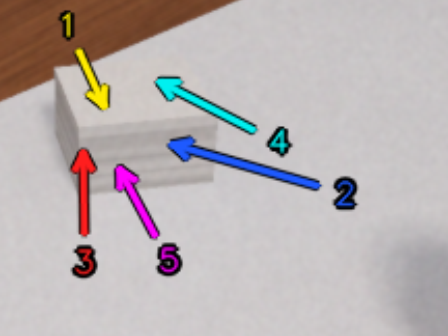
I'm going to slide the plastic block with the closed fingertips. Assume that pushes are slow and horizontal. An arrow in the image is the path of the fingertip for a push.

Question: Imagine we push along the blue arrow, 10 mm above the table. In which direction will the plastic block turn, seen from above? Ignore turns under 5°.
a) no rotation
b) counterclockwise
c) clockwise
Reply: a

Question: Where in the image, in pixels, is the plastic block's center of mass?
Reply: (132, 123)

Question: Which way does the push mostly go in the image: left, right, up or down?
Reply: left

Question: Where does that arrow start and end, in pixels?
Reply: From (316, 185) to (172, 144)
